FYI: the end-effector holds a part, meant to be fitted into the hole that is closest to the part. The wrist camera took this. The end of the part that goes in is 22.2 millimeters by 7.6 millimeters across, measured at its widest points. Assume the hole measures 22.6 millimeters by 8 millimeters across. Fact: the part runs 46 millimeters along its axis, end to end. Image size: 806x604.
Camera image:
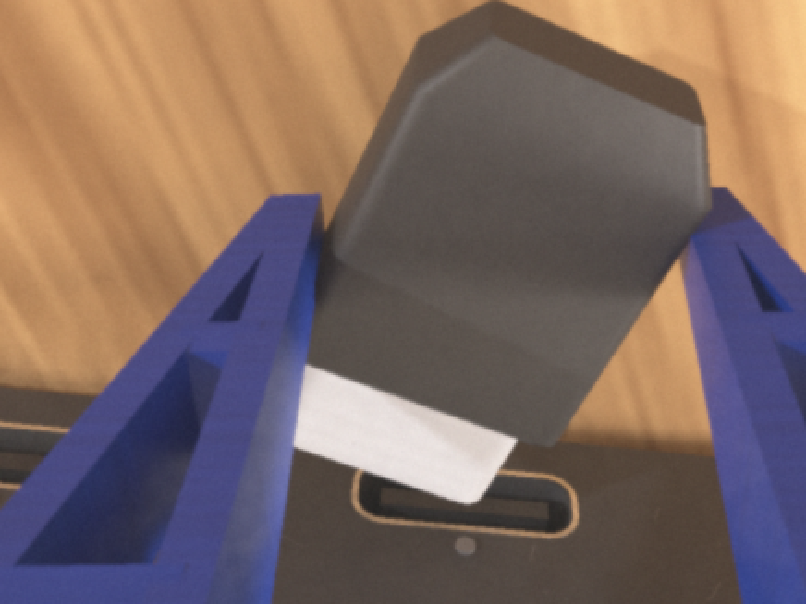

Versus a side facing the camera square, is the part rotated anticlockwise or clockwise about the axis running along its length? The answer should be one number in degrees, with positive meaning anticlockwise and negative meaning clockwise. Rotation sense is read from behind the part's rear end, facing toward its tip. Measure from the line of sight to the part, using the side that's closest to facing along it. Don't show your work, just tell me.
16

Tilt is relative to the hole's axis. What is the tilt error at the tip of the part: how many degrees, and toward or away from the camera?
2° toward the camera

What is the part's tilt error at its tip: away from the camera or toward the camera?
The tip is off by 2° toward the camera.

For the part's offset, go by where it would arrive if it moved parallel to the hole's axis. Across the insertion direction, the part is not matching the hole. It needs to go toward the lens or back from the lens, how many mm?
Back from the lens, 4 mm.
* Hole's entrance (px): (466, 497)
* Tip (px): (379, 448)
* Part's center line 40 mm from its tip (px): (564, 121)
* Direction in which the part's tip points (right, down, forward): [-0.43, 0.77, 0.47]
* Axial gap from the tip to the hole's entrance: 9 mm
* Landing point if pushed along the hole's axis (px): (371, 515)
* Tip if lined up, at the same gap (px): (477, 432)
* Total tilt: 18°
